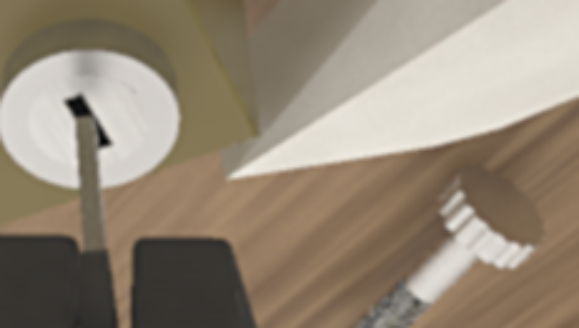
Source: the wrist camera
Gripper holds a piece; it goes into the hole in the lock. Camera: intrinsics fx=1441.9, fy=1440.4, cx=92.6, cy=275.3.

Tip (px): [86, 128]
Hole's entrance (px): [88, 122]
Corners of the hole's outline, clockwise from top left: [62, 100], [82, 92], [114, 144], [94, 151]
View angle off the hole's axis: 40.6 deg
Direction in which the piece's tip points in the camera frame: [-0.05, -0.72, 0.69]
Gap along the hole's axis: 4.2 mm
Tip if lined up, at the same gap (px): [88, 145]
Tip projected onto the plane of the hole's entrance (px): [86, 105]
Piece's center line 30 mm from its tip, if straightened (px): [86, 318]
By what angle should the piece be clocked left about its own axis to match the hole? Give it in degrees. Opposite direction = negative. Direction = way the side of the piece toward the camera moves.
+19.3
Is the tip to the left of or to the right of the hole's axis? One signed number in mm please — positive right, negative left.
-0.2
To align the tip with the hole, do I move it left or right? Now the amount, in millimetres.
Right, 0.2 mm
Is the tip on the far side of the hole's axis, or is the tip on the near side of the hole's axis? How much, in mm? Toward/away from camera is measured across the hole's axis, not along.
Near side, 2.6 mm
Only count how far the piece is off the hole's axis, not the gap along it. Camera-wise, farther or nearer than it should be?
Nearer
